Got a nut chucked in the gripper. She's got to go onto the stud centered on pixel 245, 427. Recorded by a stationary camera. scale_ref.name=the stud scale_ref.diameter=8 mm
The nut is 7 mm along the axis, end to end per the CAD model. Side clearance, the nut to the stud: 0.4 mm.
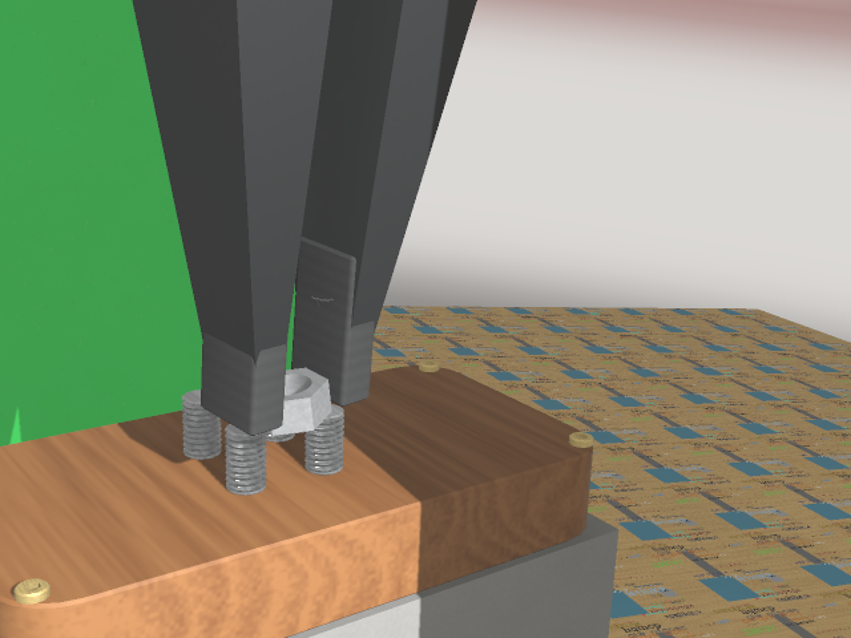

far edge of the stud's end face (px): [246, 419]
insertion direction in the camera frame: [-0.04, 0.96, 0.29]
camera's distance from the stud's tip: 21.8 cm
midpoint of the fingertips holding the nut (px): [286, 402]
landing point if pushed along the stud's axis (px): [291, 446]
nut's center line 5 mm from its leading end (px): [288, 393]
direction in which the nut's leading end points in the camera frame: [0.07, 0.92, 0.39]
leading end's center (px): [291, 418]
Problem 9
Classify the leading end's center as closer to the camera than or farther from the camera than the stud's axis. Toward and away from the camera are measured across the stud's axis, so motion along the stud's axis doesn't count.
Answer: closer
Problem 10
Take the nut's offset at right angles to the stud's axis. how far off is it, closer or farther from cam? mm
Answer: closer, 9.5 mm
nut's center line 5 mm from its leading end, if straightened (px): [291, 392]
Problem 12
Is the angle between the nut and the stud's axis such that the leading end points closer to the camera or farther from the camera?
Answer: farther
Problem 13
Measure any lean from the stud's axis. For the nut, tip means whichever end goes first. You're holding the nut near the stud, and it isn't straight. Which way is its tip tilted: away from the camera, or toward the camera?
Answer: away
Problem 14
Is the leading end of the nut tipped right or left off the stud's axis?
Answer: right
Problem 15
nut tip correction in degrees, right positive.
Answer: -7
